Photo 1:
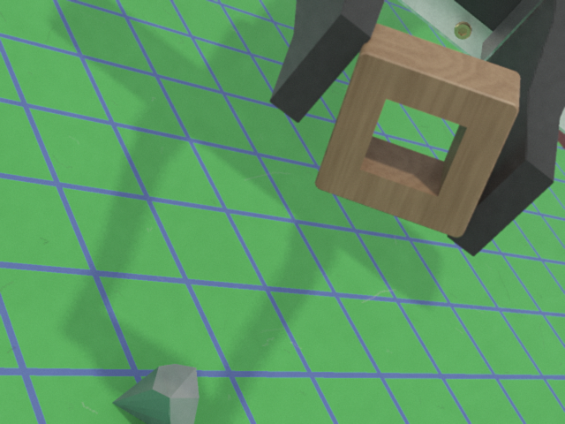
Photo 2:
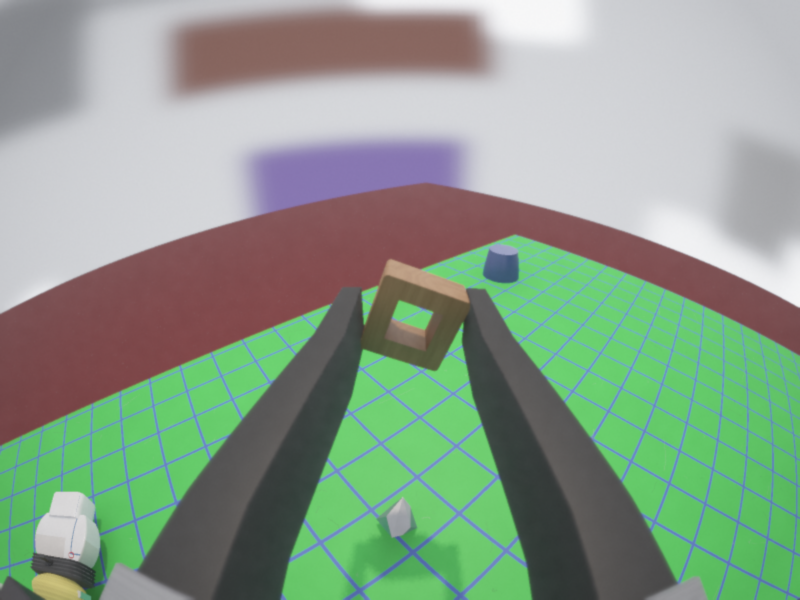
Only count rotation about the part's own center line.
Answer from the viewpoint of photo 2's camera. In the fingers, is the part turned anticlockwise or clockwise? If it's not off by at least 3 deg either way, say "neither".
Clockwise
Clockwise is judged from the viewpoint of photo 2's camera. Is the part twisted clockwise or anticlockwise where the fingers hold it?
Clockwise
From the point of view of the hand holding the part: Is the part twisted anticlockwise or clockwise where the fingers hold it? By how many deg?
Clockwise, 20 deg
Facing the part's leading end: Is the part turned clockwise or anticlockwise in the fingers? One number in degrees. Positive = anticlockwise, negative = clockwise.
20
